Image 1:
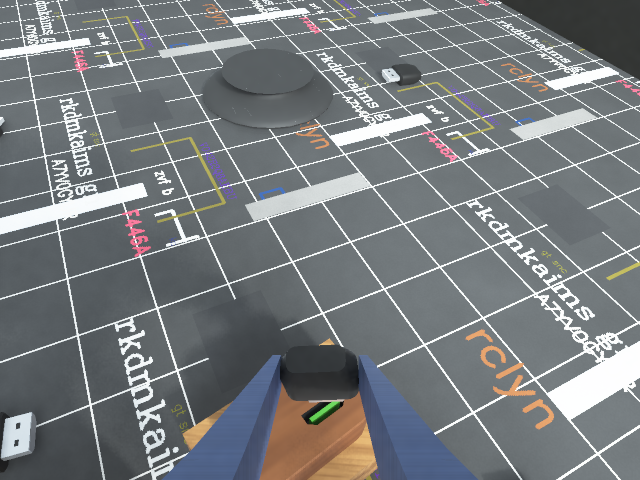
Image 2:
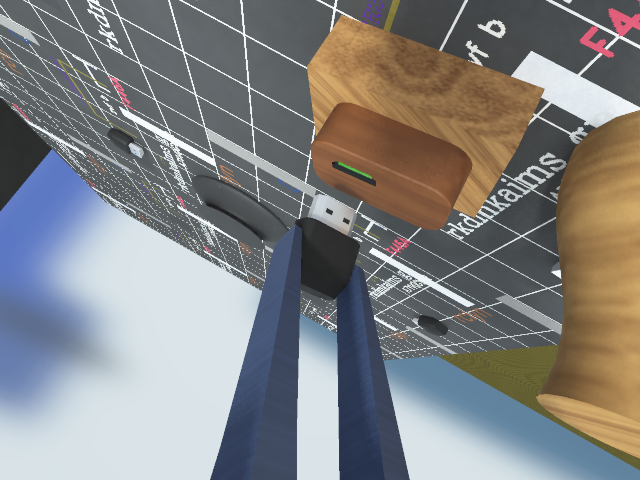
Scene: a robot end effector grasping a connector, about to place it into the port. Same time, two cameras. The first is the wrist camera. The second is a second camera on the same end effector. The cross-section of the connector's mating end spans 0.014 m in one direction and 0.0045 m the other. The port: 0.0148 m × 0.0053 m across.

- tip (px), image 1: (326, 394)
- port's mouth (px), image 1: (325, 408)
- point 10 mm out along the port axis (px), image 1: (327, 394)
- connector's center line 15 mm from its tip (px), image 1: (320, 375)
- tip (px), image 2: (337, 204)
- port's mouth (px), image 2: (353, 172)
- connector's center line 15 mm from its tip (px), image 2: (322, 251)
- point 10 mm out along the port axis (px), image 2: (338, 199)
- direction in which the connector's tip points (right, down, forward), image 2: [0.30, -0.90, 0.30]
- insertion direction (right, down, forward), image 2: [0.48, -0.83, 0.28]
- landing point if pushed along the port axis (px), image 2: (356, 173)
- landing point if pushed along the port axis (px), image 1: (323, 410)

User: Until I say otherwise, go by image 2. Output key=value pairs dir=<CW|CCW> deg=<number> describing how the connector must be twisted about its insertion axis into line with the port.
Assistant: dir=CCW deg=37

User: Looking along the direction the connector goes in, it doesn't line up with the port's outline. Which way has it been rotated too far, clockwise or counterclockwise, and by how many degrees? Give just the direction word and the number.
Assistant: clockwise 37

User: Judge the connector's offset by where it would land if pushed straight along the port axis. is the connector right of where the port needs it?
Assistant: yes

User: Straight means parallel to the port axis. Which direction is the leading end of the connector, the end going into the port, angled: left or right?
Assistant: left

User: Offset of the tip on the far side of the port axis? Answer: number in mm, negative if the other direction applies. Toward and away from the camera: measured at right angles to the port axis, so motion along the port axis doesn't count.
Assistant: -0.3
